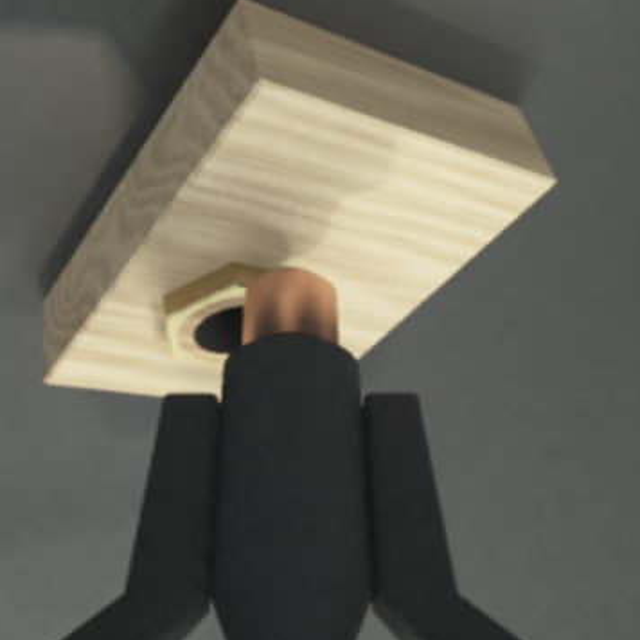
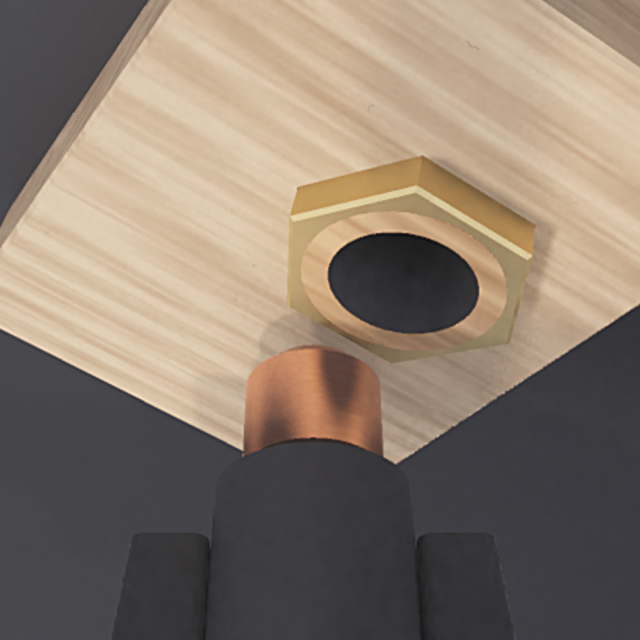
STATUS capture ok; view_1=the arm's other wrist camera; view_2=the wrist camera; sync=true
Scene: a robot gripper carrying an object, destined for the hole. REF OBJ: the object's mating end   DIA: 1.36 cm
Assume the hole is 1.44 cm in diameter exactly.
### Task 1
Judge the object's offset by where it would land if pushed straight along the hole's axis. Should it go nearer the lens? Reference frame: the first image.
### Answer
No
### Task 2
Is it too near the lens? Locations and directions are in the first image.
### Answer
Yes
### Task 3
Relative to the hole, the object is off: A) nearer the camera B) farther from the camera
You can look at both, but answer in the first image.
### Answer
A
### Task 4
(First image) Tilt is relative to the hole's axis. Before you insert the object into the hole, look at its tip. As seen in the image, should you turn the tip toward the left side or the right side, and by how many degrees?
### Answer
The left side, 11 degrees
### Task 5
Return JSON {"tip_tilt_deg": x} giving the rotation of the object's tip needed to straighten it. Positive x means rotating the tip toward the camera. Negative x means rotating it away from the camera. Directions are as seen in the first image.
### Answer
{"tip_tilt_deg": 2}
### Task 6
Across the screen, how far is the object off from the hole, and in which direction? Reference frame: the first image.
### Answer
9.2 mm to the right
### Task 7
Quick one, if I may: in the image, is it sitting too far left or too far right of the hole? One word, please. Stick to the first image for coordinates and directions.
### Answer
right
